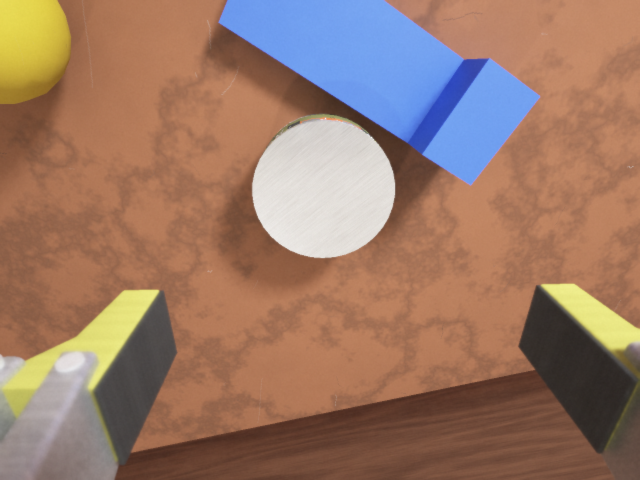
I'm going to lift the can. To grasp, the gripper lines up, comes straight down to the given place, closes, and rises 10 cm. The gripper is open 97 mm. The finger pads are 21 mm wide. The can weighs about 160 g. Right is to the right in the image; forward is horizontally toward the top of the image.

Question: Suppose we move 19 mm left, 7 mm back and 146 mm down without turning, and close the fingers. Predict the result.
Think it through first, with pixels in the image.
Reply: Open fingertips: [221, 187] and [373, 186]
Their height above the table: 17 mm
Way in: a finger hits the can at [378, 210].
Answer: A finger hits the can on the way in.

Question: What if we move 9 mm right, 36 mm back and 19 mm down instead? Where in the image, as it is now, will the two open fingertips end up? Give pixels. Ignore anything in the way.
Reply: [231, 371] and [499, 366]

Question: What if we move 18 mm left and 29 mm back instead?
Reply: [129, 401] and [446, 395]

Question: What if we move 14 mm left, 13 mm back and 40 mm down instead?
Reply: [175, 283] and [427, 280]

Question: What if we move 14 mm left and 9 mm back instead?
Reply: [127, 349] and [471, 343]

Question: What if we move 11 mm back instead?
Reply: [177, 353] and [517, 347]

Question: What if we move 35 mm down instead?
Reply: [205, 259] and [474, 256]

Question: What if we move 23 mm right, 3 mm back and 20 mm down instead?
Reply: [265, 289] and [561, 285]

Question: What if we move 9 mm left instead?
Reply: [135, 323] and [492, 317]
